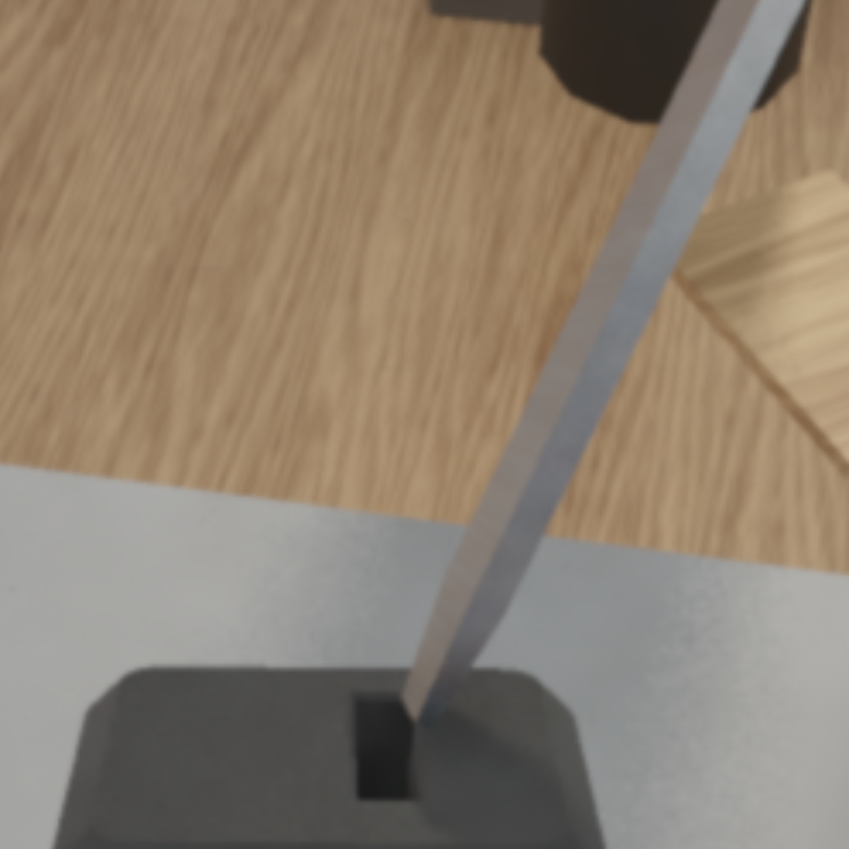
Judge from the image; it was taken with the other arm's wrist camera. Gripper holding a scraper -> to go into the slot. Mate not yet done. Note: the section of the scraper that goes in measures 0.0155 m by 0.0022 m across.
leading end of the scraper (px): x=415, y=713
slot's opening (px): x=385, y=742
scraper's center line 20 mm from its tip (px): x=562, y=408
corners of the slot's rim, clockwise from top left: x=354, y=693, x=411, y=693, x=419, y=797, x=356, y=797
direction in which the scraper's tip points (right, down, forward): [-0.42, 0.88, 0.20]
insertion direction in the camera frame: [0.00, 0.90, 0.44]
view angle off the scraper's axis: 84 deg
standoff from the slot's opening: 1.4 mm
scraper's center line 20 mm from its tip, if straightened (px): x=424, y=386
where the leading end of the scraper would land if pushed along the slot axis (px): x=415, y=735
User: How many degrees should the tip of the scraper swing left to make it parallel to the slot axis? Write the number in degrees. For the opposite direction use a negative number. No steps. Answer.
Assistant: -24
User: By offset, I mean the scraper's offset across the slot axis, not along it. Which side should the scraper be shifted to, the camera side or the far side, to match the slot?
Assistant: The camera side, 1.4 mm.
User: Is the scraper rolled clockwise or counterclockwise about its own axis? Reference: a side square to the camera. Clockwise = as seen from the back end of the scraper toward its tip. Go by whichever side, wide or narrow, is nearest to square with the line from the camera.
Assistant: counterclockwise
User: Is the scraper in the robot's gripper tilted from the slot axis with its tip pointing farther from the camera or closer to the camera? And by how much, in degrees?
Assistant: 15 deg closer
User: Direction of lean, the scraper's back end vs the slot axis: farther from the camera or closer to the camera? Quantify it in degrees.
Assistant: 15 deg farther
